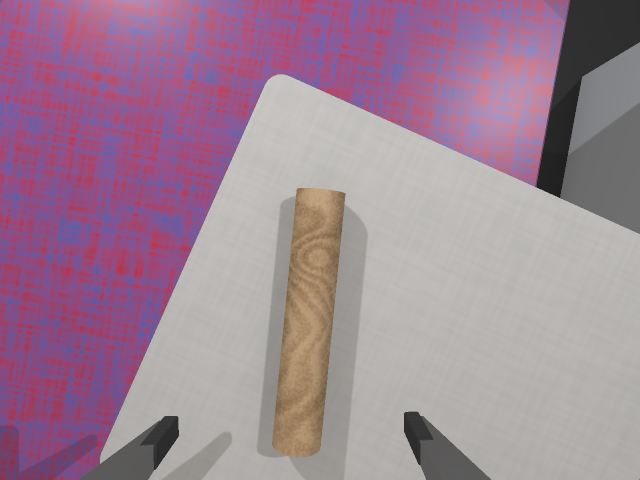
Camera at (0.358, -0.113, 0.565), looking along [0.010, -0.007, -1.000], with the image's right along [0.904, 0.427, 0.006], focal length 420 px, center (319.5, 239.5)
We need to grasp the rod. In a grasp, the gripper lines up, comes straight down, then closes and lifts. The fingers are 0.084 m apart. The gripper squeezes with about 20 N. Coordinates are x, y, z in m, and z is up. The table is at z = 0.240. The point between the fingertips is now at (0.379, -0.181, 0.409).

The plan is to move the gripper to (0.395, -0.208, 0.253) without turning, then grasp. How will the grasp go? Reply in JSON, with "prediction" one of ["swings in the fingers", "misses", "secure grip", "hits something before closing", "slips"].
{"prediction": "secure grip"}
